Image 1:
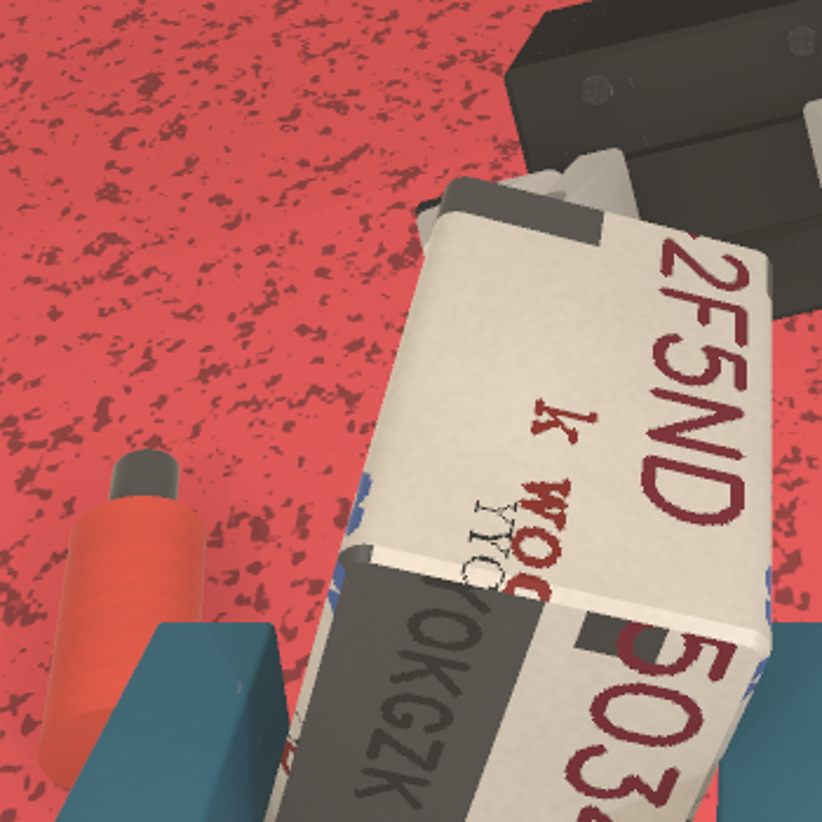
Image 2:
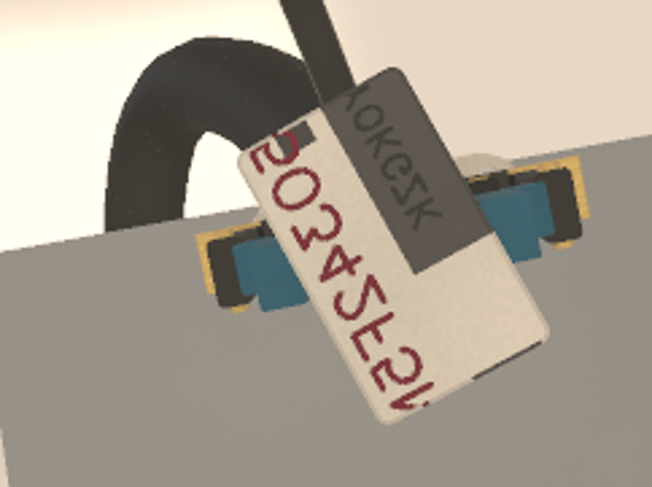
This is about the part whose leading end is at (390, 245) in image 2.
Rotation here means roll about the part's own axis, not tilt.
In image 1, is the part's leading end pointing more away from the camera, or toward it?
Away
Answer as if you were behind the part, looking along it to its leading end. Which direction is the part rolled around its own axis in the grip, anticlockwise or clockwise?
Clockwise
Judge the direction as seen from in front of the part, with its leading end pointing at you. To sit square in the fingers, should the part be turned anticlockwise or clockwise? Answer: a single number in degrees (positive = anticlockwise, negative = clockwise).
-18
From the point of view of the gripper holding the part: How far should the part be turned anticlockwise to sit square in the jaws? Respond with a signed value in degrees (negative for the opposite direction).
+18
